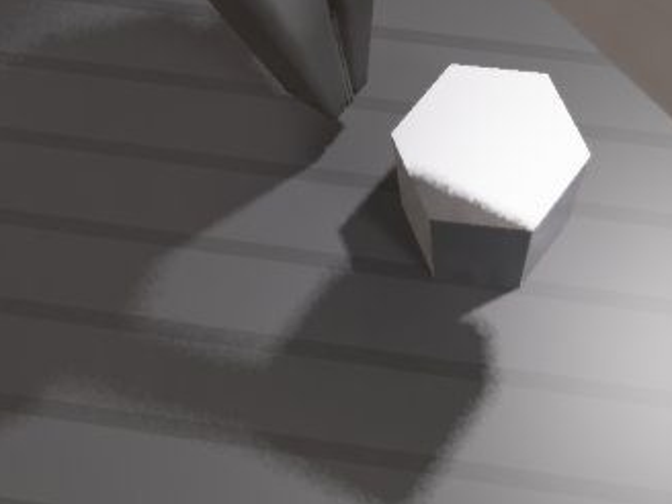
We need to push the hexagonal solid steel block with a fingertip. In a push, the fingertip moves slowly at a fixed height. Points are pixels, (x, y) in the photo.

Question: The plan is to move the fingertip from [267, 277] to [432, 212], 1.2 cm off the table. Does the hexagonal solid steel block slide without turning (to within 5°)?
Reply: Yes.
